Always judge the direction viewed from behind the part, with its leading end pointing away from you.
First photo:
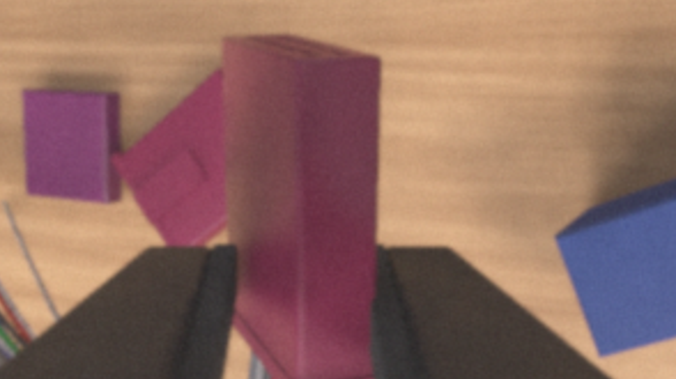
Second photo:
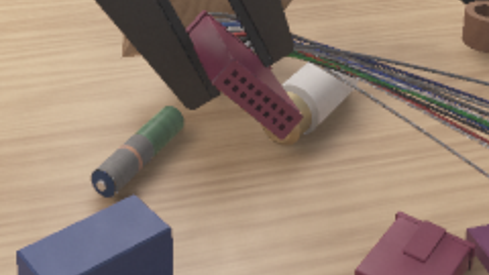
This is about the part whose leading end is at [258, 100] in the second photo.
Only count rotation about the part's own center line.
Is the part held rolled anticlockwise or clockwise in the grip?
Clockwise
